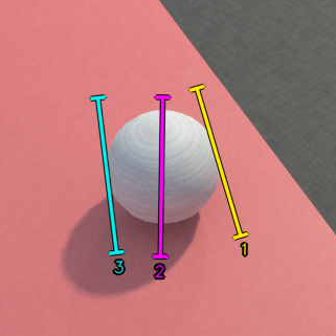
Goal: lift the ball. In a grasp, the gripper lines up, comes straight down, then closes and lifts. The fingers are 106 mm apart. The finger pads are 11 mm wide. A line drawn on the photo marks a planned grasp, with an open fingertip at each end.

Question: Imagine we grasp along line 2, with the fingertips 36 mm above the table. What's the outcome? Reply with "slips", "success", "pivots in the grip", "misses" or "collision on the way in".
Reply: success
